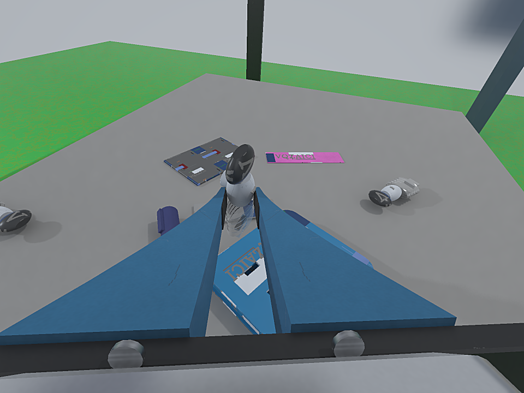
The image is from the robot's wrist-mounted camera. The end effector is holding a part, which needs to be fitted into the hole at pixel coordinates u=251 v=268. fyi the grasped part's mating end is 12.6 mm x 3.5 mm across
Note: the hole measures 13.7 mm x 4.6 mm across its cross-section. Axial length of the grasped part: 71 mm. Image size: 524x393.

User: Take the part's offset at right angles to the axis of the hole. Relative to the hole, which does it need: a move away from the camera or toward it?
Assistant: toward
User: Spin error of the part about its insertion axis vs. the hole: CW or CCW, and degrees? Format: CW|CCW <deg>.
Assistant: CCW 20
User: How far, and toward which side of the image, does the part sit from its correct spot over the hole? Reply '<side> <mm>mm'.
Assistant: left 9.0mm
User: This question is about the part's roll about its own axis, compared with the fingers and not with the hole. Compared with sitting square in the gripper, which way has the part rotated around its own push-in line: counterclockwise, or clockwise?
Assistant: It has rotated clockwise, by 27 degrees.
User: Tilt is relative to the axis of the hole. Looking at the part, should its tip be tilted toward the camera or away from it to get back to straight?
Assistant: toward
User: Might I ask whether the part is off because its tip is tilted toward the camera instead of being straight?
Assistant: No
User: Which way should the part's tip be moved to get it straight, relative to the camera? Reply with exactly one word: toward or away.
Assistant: toward
